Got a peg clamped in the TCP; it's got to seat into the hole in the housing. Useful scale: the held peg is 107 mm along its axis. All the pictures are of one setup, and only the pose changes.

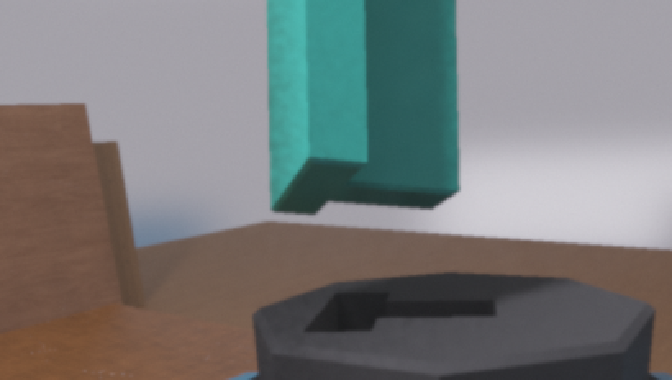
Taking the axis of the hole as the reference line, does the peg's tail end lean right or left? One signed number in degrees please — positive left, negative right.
-1
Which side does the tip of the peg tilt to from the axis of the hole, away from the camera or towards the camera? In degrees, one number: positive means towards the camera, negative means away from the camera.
20
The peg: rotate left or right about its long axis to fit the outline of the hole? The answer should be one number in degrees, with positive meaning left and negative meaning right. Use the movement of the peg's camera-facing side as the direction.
27
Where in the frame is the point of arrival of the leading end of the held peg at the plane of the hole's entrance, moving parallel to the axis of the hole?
(374, 306)

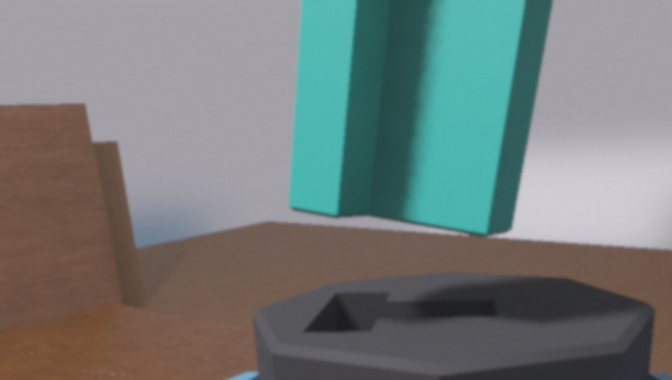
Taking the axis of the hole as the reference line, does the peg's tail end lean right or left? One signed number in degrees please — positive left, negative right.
-9
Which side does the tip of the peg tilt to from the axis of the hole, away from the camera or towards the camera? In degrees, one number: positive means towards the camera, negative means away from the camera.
0
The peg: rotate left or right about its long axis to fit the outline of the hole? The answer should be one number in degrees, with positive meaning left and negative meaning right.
-24
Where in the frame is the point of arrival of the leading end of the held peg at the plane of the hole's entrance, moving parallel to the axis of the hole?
(416, 317)

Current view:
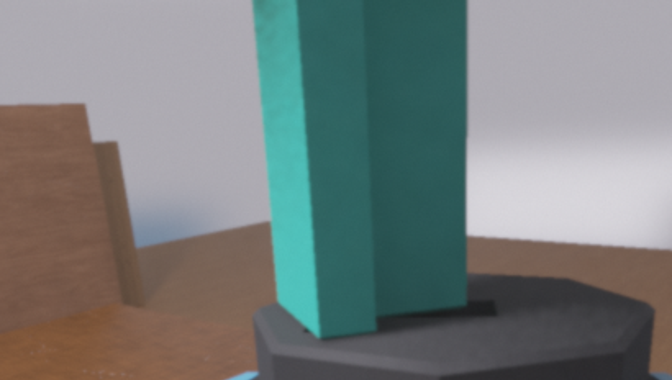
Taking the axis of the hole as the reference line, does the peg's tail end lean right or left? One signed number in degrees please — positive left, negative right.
0
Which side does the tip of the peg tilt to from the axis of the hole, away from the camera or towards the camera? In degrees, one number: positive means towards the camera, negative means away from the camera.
0
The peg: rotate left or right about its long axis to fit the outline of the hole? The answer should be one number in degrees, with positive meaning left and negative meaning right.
27
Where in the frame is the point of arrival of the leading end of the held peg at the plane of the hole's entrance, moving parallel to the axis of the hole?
(377, 312)

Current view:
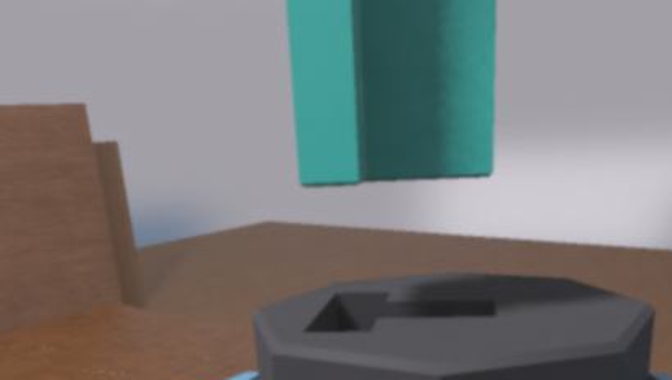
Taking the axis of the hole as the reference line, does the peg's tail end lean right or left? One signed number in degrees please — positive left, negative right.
0
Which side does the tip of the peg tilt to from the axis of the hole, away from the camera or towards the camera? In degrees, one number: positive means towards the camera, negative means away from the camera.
0
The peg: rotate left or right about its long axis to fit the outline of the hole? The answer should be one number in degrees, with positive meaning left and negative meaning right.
0
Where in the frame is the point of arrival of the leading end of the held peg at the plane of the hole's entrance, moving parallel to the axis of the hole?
(406, 309)

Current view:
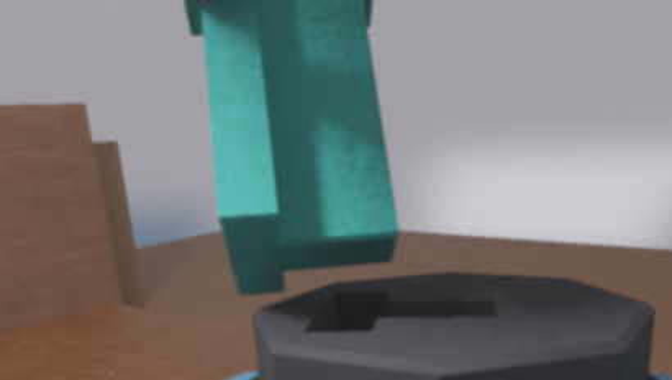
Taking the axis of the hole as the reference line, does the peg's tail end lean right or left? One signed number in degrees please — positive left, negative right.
5
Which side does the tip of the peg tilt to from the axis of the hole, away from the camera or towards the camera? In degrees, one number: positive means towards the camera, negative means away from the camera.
35
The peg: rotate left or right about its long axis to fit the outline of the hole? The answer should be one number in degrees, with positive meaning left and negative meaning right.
15
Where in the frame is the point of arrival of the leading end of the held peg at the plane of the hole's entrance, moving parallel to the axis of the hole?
(317, 312)

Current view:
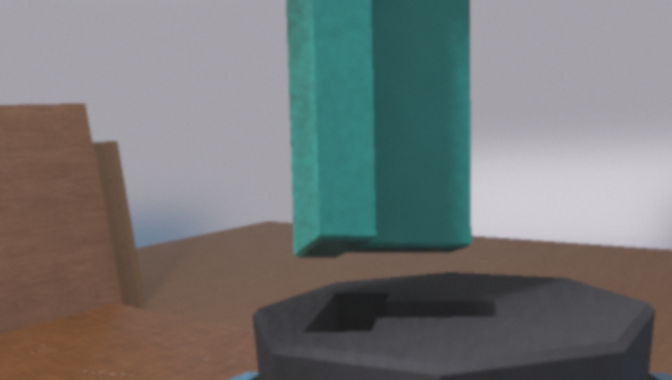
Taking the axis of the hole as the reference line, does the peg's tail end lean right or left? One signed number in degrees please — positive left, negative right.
-1
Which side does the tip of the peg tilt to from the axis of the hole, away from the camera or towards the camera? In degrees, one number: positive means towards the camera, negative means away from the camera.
14
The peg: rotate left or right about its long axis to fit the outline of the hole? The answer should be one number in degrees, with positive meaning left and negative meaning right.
22
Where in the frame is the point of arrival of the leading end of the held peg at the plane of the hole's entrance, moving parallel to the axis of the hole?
(386, 303)

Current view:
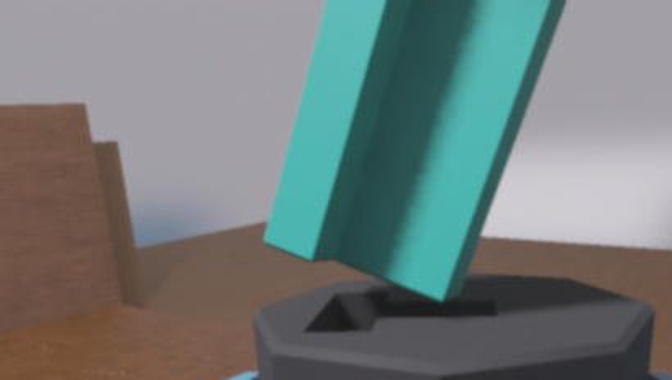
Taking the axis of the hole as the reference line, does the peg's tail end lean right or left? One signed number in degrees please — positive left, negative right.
-20
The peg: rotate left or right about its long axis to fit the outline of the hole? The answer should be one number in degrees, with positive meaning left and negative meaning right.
-16
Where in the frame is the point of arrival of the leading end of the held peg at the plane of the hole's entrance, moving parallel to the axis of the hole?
(375, 309)

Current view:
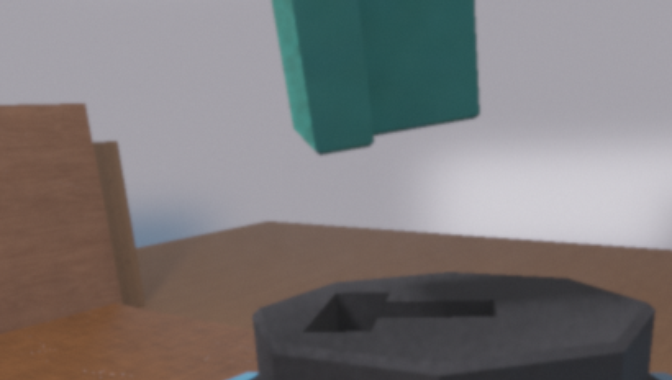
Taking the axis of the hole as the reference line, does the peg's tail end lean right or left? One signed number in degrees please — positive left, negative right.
5
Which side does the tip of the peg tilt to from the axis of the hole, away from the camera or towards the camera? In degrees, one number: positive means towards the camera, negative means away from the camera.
-10
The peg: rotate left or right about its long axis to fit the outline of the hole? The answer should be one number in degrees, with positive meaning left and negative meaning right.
19
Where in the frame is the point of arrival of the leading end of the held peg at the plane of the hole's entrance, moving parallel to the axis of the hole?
(393, 303)
